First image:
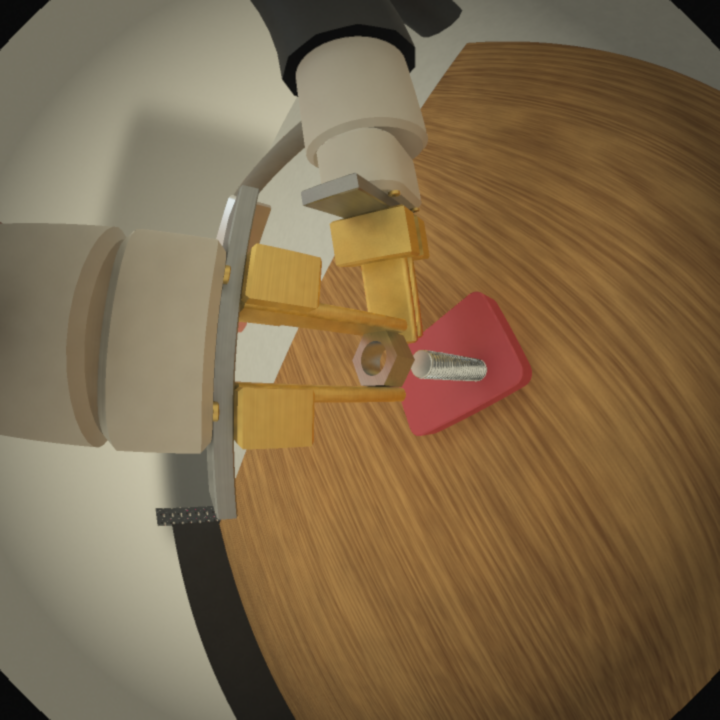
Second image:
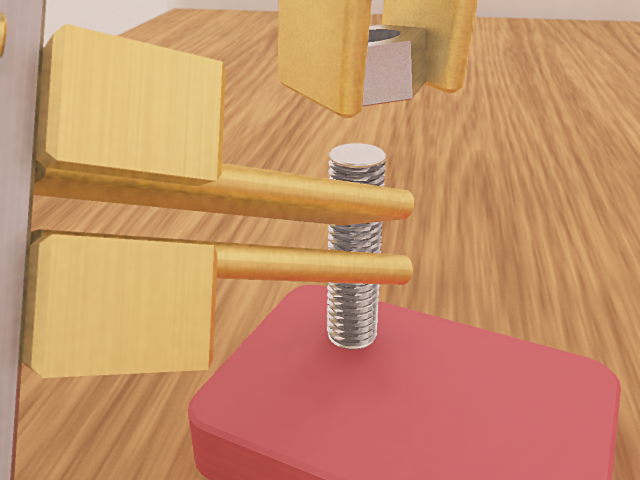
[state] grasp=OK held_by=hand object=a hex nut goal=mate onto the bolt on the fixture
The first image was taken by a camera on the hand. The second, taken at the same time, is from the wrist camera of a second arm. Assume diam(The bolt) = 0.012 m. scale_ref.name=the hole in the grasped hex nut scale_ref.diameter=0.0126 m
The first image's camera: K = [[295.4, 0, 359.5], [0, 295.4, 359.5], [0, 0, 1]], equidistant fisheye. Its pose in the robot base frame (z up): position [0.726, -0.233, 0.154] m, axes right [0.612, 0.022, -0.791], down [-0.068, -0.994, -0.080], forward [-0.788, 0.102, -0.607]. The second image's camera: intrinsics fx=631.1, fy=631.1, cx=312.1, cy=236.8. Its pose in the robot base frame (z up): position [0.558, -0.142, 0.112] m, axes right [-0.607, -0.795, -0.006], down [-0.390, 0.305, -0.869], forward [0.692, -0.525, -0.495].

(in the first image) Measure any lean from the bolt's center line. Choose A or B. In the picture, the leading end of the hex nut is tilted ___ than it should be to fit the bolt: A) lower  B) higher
A
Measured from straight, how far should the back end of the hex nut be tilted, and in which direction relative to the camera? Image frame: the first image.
5°, away from the camera
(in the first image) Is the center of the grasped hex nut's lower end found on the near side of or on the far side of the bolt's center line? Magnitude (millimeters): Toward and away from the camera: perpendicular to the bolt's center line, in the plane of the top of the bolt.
Far side, 2.8 mm
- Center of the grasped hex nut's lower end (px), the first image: (391, 362)
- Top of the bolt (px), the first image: (420, 363)
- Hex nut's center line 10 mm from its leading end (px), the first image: (373, 358)
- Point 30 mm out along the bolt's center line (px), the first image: (362, 357)
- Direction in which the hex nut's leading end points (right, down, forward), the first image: [0.73, 0.14, 0.67]
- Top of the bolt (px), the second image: (357, 153)
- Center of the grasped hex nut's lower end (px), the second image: (369, 91)
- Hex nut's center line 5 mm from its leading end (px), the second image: (367, 64)
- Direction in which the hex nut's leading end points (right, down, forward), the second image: [0.11, 0.88, 0.46]
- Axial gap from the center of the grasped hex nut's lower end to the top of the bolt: 13.4 mm
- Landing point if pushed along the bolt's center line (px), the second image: (367, 157)
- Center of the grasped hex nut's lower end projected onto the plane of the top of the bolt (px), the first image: (415, 364)
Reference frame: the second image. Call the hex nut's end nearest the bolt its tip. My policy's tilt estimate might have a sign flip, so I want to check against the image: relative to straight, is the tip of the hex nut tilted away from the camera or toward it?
The tip is tilted toward the camera.
